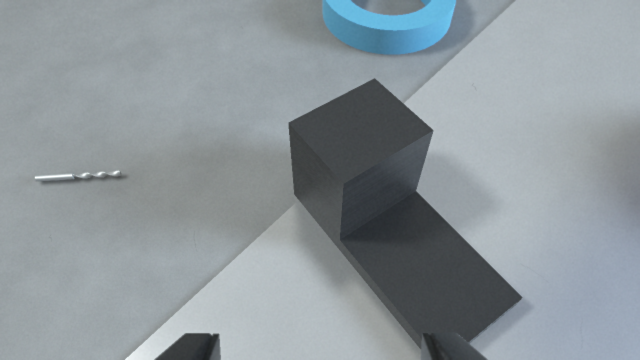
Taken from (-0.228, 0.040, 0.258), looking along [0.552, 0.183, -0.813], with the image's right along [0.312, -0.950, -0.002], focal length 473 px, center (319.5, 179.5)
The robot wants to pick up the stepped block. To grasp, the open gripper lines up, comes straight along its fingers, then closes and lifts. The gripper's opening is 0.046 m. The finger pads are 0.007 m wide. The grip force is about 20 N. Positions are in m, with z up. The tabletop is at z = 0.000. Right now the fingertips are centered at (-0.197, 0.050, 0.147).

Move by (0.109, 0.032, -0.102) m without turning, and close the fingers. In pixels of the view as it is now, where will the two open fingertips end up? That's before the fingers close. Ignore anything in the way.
(284, 188) and (368, 188)

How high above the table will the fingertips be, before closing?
0.045 m

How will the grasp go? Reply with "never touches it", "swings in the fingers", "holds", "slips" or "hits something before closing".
hits something before closing
